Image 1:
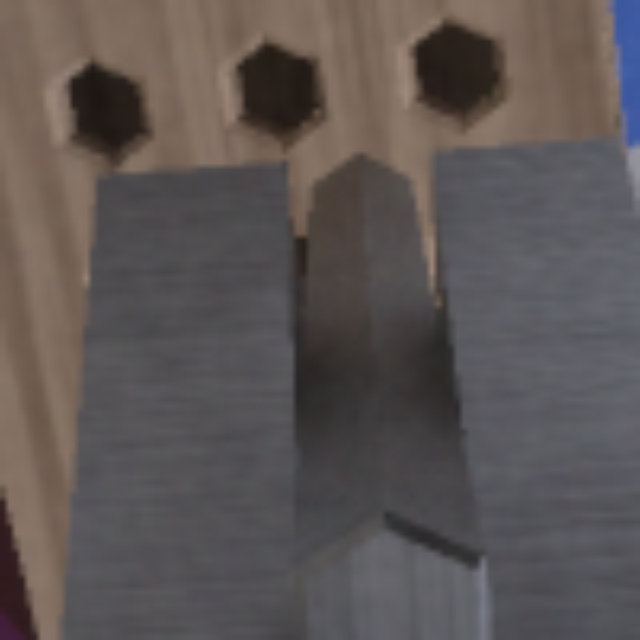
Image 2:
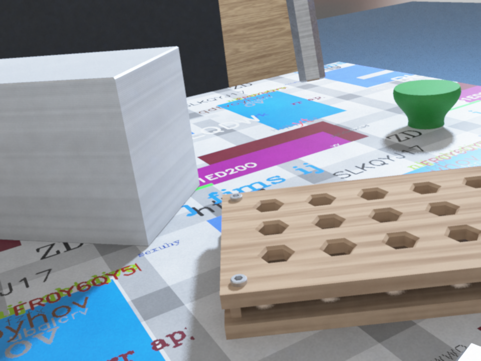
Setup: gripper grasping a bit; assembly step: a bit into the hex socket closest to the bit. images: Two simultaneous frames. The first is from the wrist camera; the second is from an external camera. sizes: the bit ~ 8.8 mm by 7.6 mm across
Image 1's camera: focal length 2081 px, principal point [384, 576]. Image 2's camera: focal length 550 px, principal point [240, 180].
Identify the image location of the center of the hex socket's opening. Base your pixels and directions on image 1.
[452, 73]
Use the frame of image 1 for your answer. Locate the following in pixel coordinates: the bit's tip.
[362, 209]
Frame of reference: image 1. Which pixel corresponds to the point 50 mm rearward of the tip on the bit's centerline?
[376, 393]
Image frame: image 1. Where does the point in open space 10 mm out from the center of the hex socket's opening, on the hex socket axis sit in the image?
[438, 99]
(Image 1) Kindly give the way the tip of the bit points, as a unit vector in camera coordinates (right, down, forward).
[-0.02, -0.36, 0.93]
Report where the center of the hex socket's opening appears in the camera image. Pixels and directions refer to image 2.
[320, 199]
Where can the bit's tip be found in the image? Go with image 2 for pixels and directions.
[312, 80]
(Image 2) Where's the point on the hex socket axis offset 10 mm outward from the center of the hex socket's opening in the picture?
[318, 174]
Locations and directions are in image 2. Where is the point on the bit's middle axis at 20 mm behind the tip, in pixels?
[302, 19]
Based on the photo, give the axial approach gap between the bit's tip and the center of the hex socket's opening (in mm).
45 mm
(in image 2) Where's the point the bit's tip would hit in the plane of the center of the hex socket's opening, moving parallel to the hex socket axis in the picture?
[320, 201]
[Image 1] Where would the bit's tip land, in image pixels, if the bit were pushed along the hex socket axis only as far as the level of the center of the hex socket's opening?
[438, 72]
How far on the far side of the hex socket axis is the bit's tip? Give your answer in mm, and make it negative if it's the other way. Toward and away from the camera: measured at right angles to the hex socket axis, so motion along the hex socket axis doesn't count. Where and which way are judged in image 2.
-1
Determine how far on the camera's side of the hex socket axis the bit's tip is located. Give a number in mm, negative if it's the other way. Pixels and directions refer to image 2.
1
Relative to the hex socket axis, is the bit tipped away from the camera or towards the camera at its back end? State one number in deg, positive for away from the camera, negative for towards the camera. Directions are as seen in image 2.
10
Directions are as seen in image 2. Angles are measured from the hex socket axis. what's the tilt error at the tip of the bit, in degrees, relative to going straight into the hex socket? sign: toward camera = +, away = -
+10°
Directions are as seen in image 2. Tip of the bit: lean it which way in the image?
Left
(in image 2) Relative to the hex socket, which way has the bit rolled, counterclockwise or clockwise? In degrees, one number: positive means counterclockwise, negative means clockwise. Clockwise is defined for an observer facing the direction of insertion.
-4
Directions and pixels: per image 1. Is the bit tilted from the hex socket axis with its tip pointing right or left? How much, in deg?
Left, 10 degrees
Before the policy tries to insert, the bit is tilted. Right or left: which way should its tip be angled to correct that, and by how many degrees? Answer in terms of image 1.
Right, 10 degrees
